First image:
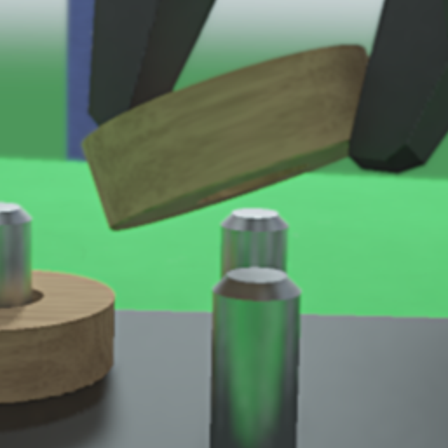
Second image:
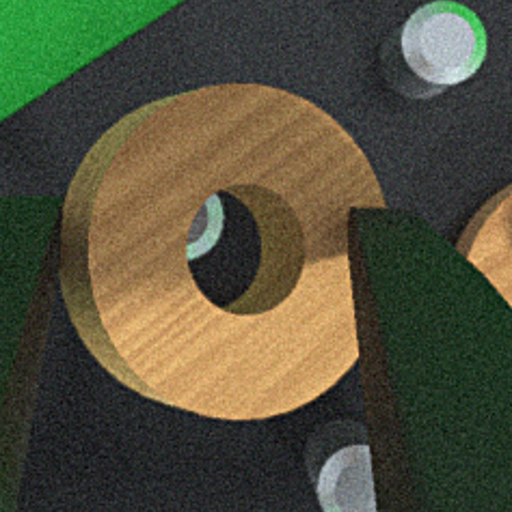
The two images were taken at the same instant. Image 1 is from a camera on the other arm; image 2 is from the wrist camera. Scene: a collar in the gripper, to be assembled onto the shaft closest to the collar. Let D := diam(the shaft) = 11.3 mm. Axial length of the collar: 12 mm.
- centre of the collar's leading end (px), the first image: (253, 183)
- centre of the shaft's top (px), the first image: (257, 274)
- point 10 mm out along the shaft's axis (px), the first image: (259, 196)
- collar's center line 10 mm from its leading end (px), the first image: (228, 111)
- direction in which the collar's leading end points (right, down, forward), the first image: [0.32, 0.94, -0.08]
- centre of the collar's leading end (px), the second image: (206, 248)
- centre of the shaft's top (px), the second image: (180, 217)
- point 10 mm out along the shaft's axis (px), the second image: (179, 217)
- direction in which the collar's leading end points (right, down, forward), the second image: [-0.39, 0.10, 0.92]
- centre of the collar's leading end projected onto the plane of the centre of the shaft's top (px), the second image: (206, 246)
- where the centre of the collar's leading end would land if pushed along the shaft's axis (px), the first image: (251, 265)

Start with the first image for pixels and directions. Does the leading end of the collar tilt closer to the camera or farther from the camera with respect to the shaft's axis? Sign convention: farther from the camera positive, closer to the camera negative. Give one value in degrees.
-13

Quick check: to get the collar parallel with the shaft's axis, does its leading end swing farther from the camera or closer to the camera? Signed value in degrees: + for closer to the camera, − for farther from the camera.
-13

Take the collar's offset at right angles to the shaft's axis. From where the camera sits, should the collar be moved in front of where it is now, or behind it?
in front

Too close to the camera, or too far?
Too far.

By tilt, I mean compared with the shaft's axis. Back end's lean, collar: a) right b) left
b

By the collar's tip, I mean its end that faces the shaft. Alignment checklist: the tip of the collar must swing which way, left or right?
left
